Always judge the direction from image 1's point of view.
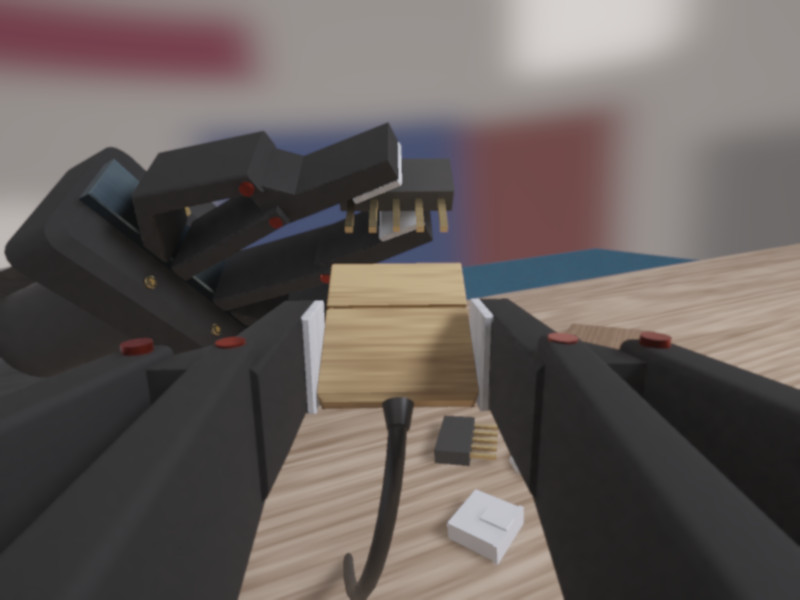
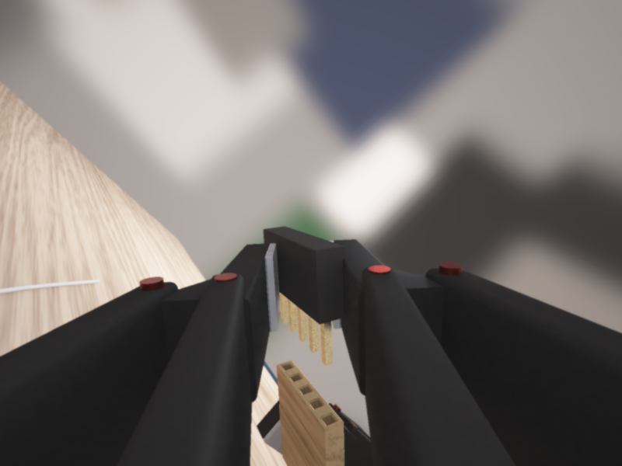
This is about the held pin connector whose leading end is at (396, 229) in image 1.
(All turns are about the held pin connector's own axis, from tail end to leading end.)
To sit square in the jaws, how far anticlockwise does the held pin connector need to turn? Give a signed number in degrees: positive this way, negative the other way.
25
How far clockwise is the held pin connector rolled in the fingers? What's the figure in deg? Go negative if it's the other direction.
25
